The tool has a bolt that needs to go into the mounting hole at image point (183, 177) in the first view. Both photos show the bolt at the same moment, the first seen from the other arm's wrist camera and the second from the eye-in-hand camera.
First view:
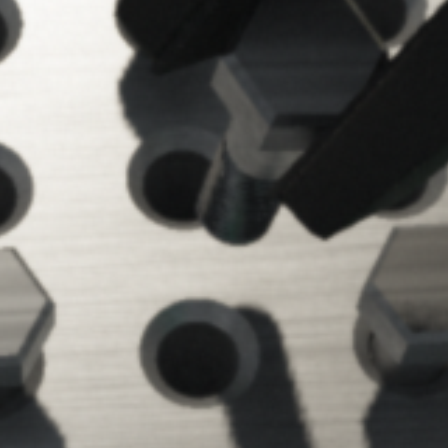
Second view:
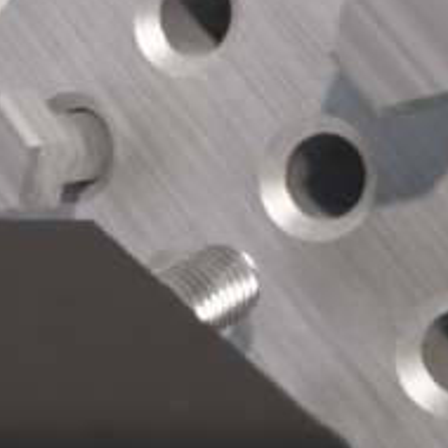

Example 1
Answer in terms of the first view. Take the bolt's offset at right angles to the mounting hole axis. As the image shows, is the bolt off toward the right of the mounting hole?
Yes

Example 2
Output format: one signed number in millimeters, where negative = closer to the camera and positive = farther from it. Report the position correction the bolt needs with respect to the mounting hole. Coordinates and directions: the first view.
8

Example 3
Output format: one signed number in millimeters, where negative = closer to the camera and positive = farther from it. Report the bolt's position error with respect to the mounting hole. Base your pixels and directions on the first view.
-8

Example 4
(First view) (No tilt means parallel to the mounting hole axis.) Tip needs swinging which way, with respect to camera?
Toward the camera.

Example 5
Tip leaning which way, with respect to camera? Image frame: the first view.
Away from the camera.

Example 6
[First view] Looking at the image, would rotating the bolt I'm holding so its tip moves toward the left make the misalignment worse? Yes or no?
Yes

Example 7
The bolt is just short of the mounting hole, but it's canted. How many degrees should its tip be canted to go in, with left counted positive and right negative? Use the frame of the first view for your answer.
-5°
